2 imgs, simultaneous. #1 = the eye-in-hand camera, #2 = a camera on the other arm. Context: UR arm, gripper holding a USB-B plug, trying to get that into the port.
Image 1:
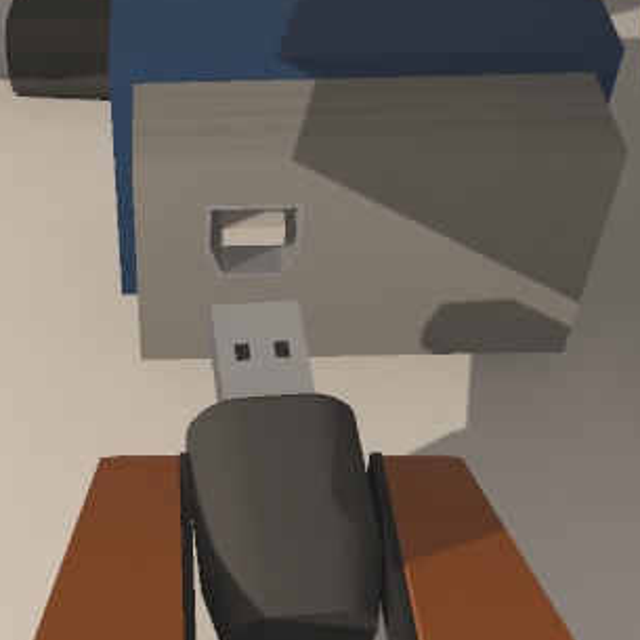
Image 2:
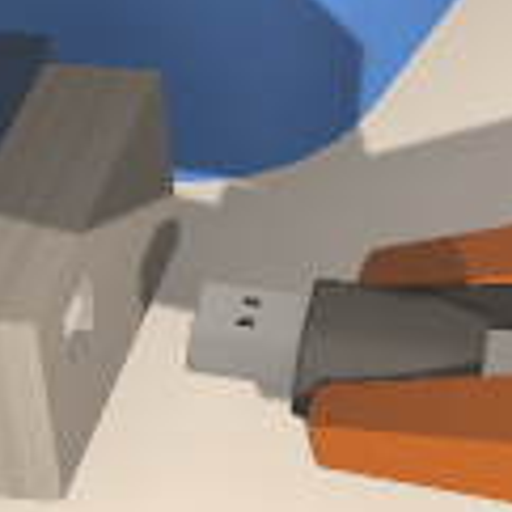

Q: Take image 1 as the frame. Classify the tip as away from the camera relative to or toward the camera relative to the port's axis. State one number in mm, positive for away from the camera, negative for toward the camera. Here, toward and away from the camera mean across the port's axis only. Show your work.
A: Image 1: tip at (250, 325), port at (253, 241)
Image 2: tip at (194, 329), port at (79, 320)
Let g be the gap along the axis, d the offset away from image 1's camera, and s the offset to the right in image 1
s ≈ -0.9 mm
In image 1 it looks 7.6 mm out along the axis: 0.62 g + 0.79 d = 7.6
In image 2 it looks 12.3 mm out along the axis: 0.95 g + 0.22 d + 0.2 s = 12.3
Solving: g = 13.3 mm, d = -0.8 mm
Final answer: -0.8
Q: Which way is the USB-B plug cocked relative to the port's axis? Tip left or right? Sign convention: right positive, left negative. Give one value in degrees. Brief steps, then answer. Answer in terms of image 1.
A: Tip at (250, 325)
30 mm back along its center line: (297, 618)
If it were straight, that would be at (270, 587)
The difference has a component of 24.2 px right
At about 12.7 px/mm, that's 24.2 / 12.7 = 1.9 mm
Its rear end leans asin(1.9 / 30) = 4° that way, so its tip points left
Final answer: -4
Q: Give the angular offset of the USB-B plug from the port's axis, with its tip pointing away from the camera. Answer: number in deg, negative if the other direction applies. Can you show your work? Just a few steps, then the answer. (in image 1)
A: Tip at (250, 325)
30 mm back along its center line: (297, 618)
If it were straight, that would be at (270, 587)
The difference has a component of 39.0 px away from the camera
At about 7.22 px/mm, that's 39.0 / 7.22 = 5.4 mm
Its rear end leans asin(5.4 / 30) = 10° that way, so its tip points toward the camera
Final answer: -10
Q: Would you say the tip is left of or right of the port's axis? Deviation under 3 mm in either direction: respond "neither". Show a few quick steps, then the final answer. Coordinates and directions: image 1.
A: Tip at (250, 325), port at (253, 241)
Gap along the axis ≈ 13.3 mm
Pushed straight in, it lands at (244, 236)
Its miss has a component of 8.8 px left
Scale that way ≈ 10.02 px/mm
Offset = 8.8 / 10.02 = 0.9 mm
Final answer: neither
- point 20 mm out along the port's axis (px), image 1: (265, 381)
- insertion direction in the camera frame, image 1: [0.00, -0.78, 0.63]
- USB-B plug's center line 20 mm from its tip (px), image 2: (375, 357)
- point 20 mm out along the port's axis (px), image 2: (257, 333)
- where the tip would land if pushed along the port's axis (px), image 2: (76, 321)
